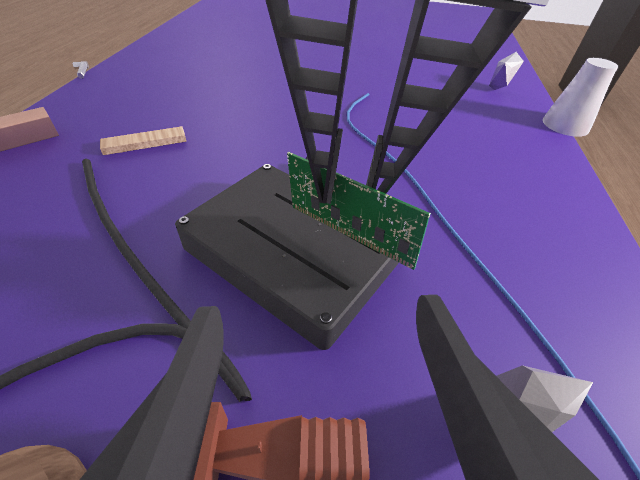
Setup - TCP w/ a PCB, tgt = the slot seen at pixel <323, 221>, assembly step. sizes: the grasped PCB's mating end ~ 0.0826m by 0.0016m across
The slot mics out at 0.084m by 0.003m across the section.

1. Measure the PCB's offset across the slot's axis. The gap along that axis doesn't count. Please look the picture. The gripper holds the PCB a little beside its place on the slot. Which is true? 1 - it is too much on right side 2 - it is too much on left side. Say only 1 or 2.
1
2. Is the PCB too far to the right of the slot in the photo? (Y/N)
Y
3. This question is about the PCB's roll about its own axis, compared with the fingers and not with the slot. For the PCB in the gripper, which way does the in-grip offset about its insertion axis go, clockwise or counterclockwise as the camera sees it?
clockwise
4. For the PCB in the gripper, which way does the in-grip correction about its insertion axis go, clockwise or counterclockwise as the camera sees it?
counterclockwise
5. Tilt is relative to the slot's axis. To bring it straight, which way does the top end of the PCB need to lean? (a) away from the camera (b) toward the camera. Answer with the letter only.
a
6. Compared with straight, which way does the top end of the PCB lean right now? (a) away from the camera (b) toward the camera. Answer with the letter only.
b
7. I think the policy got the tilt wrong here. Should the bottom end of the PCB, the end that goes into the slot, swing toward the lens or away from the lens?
toward
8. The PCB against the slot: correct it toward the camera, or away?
away
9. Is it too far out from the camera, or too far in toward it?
Too far in toward the camera, 21.9 mm.
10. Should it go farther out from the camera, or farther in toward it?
Farther out from the camera, 21.9 mm.
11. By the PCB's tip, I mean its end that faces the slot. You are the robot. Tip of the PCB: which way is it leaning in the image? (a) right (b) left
a
